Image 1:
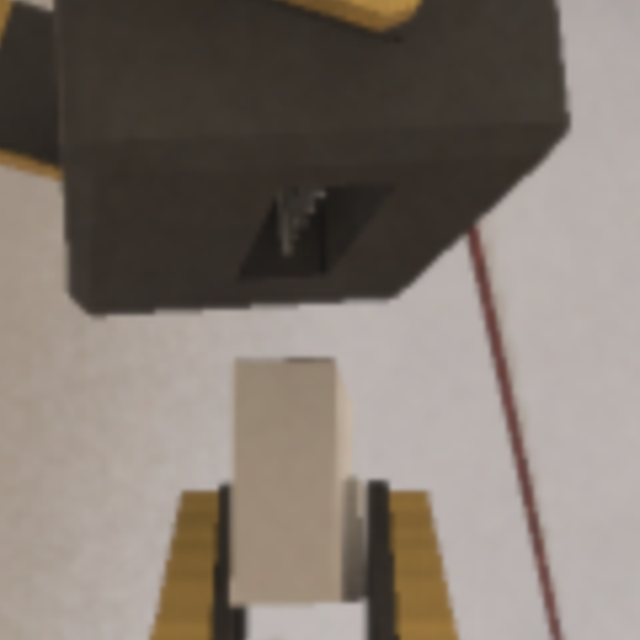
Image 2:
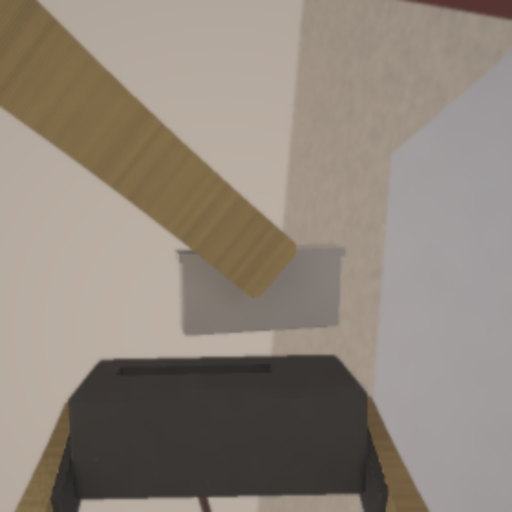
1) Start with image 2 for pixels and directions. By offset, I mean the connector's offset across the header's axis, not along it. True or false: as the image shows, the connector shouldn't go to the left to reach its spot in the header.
False
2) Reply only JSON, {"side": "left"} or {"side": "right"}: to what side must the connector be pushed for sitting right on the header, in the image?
{"side": "left"}
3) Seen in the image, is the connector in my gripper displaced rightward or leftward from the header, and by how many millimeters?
Rightward, 16.4 mm
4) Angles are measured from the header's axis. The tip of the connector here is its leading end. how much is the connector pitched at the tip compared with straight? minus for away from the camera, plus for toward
-4°
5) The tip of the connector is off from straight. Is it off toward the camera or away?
away
